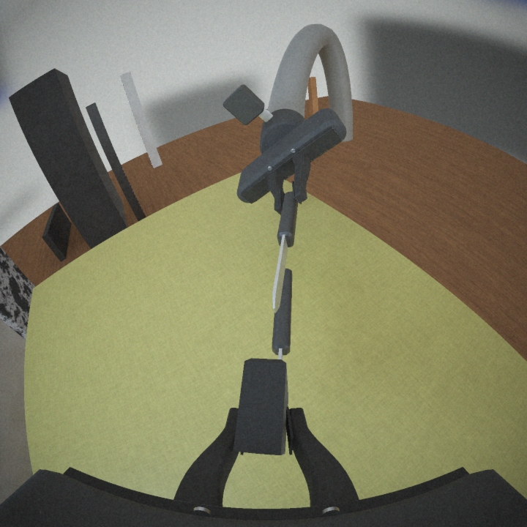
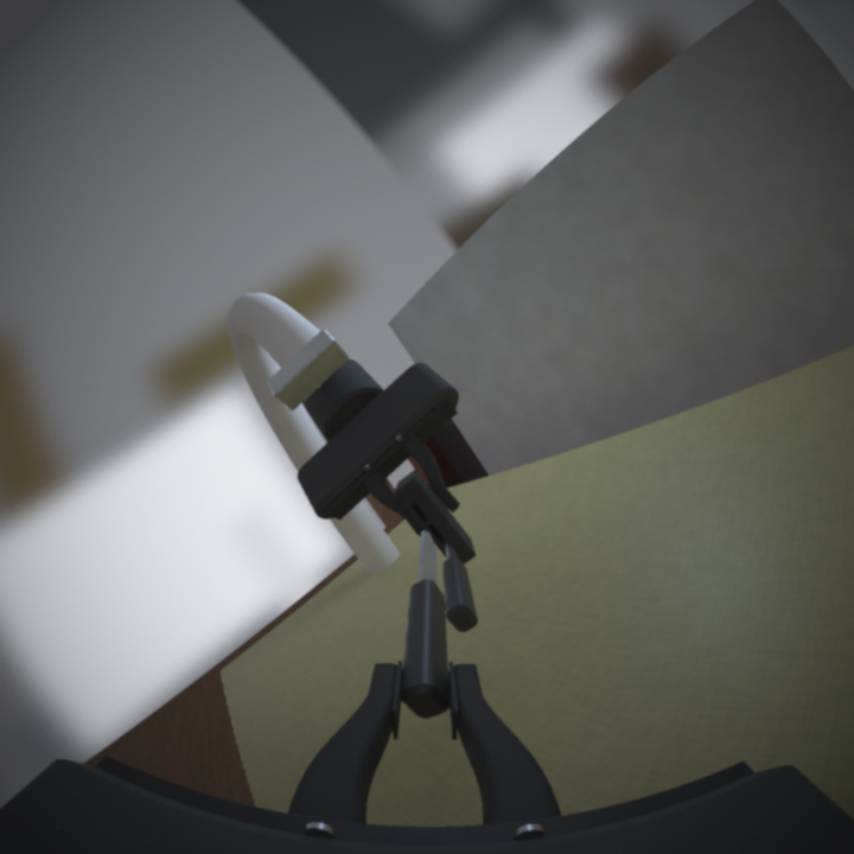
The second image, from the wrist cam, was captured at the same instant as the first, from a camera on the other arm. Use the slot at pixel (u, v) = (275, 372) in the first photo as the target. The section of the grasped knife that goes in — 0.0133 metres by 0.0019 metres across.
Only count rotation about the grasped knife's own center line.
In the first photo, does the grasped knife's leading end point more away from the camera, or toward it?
toward
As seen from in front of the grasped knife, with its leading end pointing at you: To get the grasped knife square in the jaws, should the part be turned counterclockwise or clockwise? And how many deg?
counterclockwise, 30 degrees
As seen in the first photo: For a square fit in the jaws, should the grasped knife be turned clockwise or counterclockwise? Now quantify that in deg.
counterclockwise, 30 degrees
